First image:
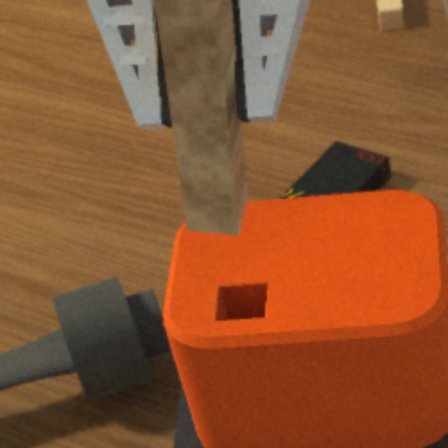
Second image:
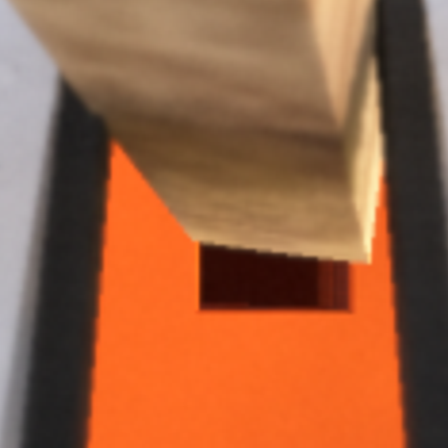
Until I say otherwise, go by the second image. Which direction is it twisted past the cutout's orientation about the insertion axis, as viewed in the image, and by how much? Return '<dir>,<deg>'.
clockwise,7
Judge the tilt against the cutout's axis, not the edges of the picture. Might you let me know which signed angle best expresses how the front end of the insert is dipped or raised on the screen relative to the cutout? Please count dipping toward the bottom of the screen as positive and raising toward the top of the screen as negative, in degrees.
+7°
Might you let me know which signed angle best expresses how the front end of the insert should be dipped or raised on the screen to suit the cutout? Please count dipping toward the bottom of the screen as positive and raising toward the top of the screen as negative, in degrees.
-7°
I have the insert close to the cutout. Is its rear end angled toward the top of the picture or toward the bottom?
Top
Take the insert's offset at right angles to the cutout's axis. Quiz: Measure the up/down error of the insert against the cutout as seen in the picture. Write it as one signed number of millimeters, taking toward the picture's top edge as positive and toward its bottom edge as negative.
+3.1 mm
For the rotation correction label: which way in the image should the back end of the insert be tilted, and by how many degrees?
Right, 7°
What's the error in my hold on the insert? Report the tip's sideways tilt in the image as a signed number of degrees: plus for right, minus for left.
7°
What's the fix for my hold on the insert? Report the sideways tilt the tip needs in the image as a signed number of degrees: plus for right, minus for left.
-7°
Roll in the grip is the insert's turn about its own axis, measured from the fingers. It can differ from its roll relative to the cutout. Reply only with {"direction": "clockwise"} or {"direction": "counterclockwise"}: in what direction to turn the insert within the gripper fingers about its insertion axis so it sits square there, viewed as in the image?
{"direction": "counterclockwise"}
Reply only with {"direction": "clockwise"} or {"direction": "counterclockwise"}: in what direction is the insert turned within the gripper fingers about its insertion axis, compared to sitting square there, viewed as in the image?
{"direction": "clockwise"}
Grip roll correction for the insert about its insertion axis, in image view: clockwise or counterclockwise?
counterclockwise
